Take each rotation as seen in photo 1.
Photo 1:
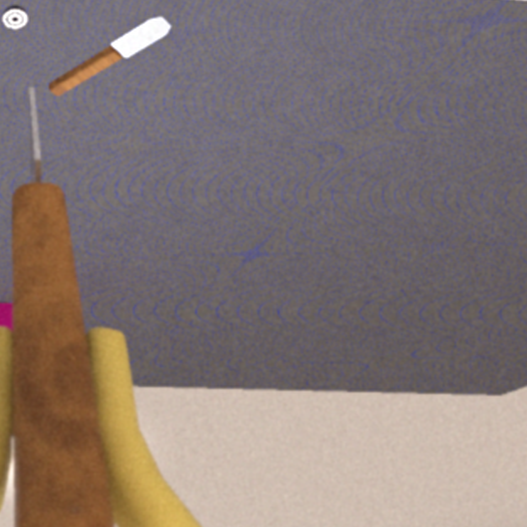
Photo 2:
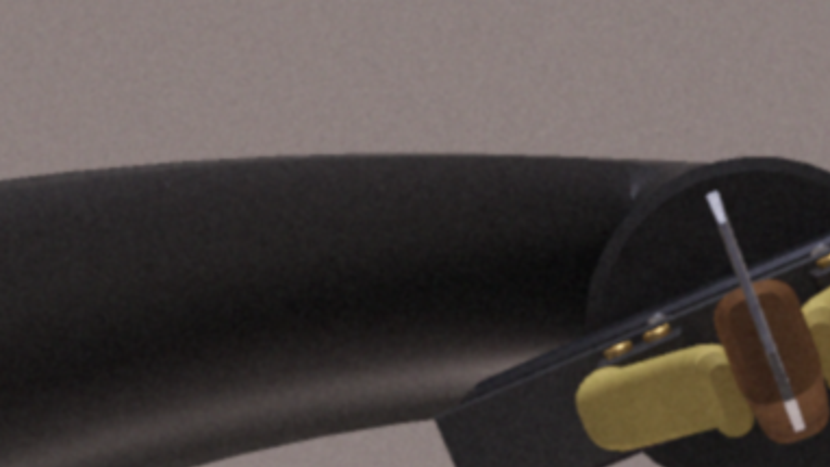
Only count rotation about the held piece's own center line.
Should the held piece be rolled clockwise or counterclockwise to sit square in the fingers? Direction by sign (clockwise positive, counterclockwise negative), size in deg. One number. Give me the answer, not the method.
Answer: 3
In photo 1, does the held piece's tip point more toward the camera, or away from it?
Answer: Away
